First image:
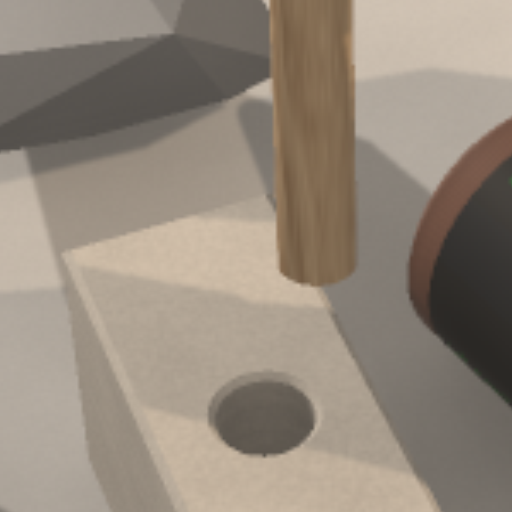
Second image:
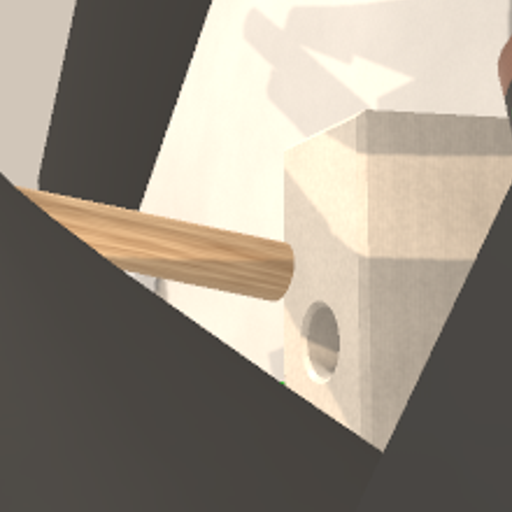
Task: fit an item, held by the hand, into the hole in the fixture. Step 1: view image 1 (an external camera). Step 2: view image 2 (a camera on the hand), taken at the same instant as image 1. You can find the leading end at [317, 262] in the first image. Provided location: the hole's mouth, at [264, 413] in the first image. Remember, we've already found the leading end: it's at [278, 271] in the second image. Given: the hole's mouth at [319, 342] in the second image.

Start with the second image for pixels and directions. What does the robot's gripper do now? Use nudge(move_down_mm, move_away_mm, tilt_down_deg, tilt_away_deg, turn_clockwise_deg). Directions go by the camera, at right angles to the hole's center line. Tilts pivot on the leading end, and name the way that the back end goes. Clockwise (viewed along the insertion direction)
nudge(10.1, 9.6, 8, 4, 0)
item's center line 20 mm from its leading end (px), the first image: [313, 110]
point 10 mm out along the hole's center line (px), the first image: [260, 350]
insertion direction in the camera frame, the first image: [0.05, 0.74, 0.67]
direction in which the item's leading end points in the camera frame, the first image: [0.03, 0.84, 0.54]
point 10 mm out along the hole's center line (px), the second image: [254, 338]
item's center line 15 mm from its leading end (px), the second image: [177, 250]
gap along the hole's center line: 10.6 mm
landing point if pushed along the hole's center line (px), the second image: [351, 275]
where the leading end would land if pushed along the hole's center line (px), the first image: [320, 329]
